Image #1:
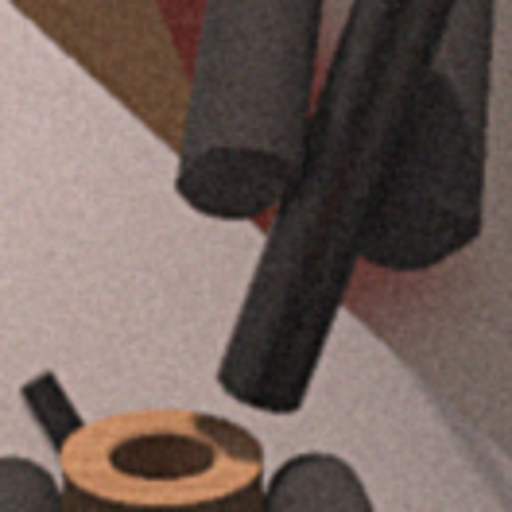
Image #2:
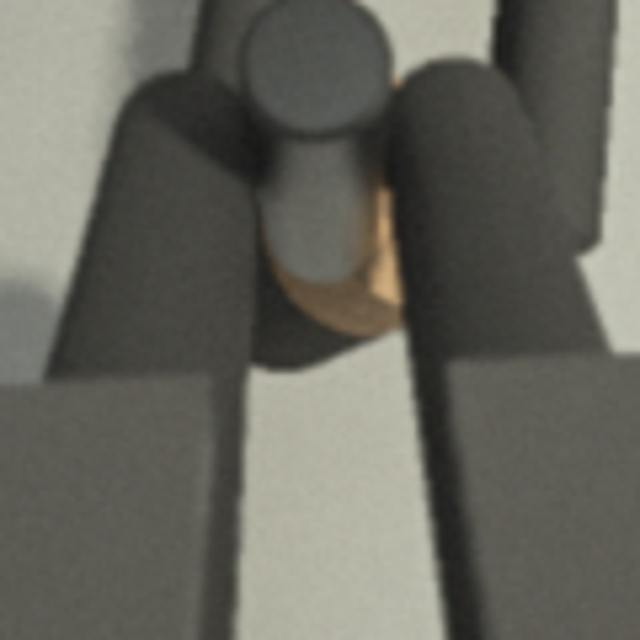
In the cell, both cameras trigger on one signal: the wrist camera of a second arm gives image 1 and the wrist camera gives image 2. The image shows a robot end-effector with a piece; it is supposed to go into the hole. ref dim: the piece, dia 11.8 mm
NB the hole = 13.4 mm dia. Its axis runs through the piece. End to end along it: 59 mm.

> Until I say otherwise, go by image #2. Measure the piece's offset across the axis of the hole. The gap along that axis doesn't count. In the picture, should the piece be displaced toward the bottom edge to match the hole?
No
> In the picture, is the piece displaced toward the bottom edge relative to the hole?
Yes
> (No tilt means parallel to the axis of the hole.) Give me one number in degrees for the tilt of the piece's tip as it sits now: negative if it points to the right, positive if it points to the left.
-20°
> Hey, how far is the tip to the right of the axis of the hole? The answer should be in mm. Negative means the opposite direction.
-12.9
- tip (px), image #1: x=256, y=396
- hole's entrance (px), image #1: x=162, y=452
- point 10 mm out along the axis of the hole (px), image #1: x=161, y=378
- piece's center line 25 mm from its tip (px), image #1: x=324, y=216
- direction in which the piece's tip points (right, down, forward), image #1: [-0.32, 0.93, 0.20]
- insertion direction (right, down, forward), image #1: [0.01, 0.96, 0.27]
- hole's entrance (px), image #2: x=419, y=188
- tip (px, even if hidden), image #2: x=322, y=224
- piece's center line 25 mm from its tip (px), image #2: x=320, y=168
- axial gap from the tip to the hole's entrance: 4.2 mm
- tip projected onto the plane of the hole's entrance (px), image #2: x=309, y=233
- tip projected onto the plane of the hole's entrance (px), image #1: x=256, y=426
